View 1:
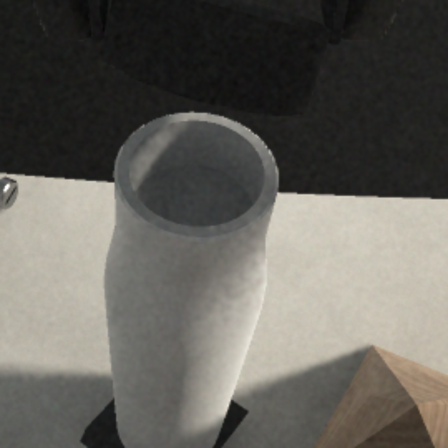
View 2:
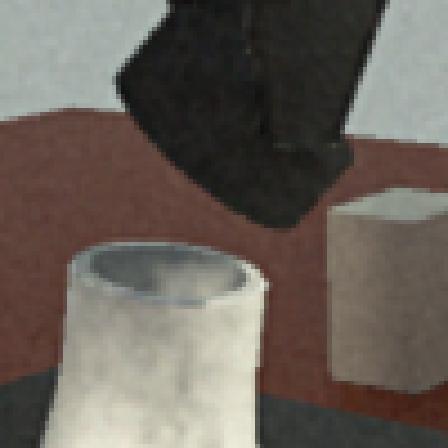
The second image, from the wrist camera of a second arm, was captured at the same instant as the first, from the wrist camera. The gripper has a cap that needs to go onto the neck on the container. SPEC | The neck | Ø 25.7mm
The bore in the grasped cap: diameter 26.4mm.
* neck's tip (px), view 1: [197, 170]
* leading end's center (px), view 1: [204, 79]
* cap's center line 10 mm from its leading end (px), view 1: [223, 10]
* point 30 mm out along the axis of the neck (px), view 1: [213, 17]
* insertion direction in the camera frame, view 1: [-0.05, 0.72, 0.69]
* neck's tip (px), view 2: [168, 270]
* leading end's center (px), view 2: [205, 150]
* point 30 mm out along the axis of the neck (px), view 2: [191, 44]
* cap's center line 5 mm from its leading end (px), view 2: [230, 121]
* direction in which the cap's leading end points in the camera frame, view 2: [-0.63, 0.72, 0.28]
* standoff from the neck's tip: 16.3 mm
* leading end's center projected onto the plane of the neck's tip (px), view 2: [192, 270]
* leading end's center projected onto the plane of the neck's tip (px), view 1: [196, 154]
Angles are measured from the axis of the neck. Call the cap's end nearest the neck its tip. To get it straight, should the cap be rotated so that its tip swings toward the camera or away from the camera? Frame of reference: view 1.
Away from the camera
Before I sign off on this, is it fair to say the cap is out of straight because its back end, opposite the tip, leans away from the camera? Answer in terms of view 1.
Yes
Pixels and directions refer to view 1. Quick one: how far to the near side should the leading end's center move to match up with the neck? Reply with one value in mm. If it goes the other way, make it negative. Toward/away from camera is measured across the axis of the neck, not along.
3.3
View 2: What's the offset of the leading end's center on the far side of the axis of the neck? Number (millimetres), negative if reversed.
0.9
